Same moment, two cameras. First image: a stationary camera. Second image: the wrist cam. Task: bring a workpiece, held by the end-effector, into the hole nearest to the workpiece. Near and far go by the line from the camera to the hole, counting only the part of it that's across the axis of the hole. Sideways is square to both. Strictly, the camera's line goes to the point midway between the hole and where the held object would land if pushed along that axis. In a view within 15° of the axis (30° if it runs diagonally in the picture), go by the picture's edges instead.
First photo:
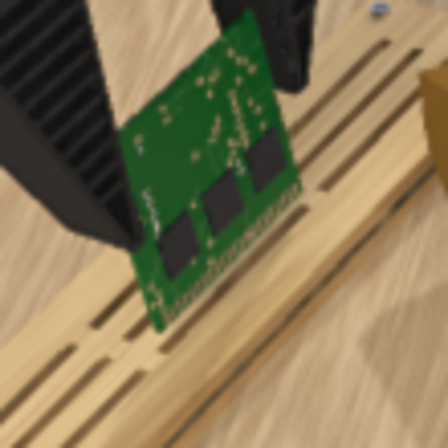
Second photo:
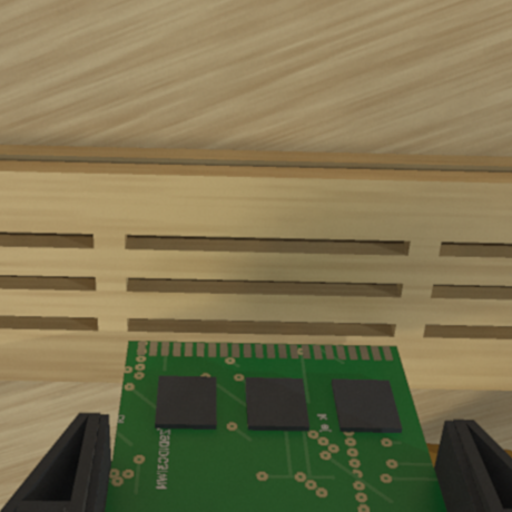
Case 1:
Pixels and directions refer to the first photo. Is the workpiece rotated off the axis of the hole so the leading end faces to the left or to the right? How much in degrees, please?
0 deg
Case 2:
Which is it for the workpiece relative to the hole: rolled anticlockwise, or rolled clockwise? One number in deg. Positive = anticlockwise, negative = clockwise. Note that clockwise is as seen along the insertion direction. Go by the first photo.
0
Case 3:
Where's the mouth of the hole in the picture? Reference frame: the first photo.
[235, 277]
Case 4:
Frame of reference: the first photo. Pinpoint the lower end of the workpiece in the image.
[231, 261]
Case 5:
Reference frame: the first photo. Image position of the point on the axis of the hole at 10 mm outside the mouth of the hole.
[224, 240]
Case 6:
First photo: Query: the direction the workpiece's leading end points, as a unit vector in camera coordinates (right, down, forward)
[0.06, 0.74, 0.67]
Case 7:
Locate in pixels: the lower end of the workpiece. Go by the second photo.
[262, 346]
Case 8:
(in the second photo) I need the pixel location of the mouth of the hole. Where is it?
[261, 327]
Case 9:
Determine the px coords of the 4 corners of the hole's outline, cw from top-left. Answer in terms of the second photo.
[126, 318], [396, 323], [394, 337], [127, 331]
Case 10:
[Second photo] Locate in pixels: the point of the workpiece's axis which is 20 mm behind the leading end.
[269, 431]
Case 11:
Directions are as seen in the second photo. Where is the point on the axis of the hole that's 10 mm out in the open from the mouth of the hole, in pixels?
[264, 365]
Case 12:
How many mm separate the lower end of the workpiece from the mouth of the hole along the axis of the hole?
4.7 mm
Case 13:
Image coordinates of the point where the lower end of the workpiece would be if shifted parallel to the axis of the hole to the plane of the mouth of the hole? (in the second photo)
[261, 328]
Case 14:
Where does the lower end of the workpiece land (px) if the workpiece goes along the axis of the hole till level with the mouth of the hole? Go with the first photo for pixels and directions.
[236, 278]
